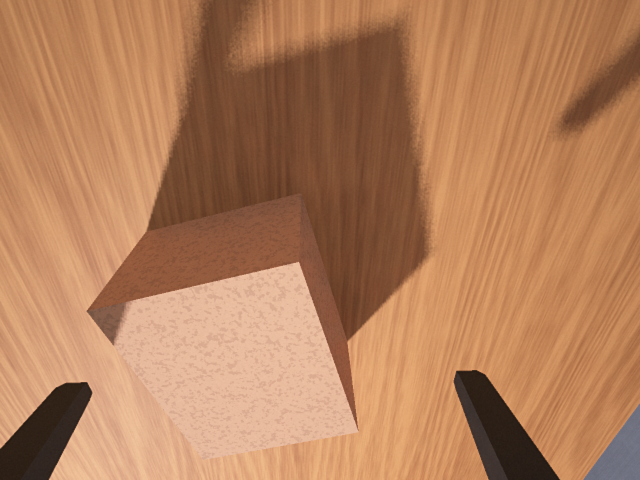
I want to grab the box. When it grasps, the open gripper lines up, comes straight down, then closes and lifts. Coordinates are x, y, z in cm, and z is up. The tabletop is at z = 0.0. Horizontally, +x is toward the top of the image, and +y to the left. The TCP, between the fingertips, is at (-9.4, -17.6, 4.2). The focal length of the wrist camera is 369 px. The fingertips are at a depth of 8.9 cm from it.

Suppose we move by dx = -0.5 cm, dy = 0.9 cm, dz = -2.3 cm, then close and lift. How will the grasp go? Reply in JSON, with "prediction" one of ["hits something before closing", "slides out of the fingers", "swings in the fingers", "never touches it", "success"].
{"prediction": "success"}

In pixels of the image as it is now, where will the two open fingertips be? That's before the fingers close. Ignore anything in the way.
(102, 332) and (394, 324)

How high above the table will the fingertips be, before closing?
1.8 cm

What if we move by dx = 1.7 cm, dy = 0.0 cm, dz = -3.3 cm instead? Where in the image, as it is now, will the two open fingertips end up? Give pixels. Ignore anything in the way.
(127, 251) and (427, 244)

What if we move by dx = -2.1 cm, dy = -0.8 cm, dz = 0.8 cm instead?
(133, 468) and (481, 456)

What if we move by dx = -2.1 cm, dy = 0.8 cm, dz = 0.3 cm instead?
(77, 448) and (411, 437)

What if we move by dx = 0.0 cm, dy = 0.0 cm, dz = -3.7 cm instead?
(147, 290) and (416, 283)

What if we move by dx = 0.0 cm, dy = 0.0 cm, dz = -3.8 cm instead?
(149, 286) and (415, 280)
